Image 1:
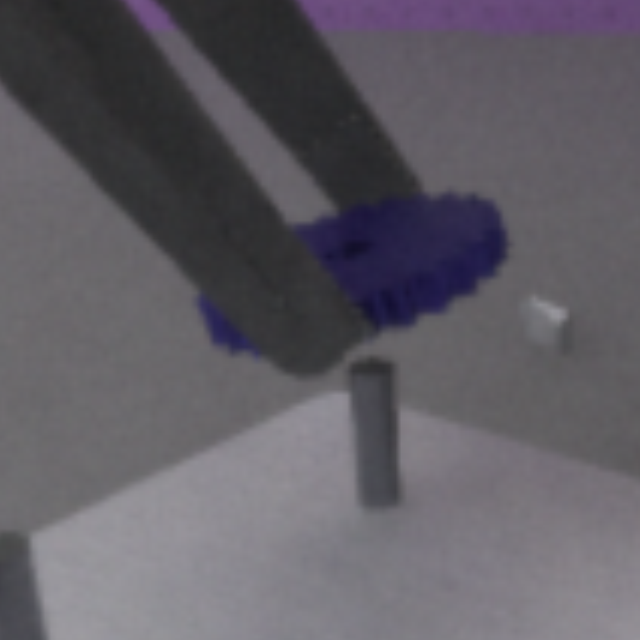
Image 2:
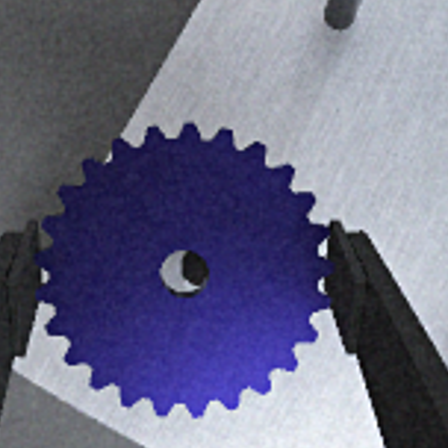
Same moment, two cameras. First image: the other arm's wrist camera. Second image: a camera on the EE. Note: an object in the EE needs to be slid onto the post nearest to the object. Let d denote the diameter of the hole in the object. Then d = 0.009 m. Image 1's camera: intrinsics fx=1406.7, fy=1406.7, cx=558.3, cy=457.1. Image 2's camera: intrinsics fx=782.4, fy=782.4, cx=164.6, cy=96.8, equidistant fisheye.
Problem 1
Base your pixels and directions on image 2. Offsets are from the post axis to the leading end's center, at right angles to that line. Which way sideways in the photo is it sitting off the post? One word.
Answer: left
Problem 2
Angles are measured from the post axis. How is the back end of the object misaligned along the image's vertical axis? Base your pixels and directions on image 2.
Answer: Tilted down
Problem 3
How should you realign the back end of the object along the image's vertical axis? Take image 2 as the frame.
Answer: Tilt it up
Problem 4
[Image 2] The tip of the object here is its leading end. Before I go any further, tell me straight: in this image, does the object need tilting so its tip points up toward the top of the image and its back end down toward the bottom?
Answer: No
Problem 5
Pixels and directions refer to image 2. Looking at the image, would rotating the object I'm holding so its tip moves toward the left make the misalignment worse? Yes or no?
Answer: Yes
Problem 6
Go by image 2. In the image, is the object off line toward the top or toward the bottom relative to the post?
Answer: Toward the bottom
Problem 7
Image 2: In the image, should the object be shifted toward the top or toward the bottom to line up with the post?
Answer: Toward the top
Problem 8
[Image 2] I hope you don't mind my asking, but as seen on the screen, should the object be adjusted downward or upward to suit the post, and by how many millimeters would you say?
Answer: Upward, 1.9 mm
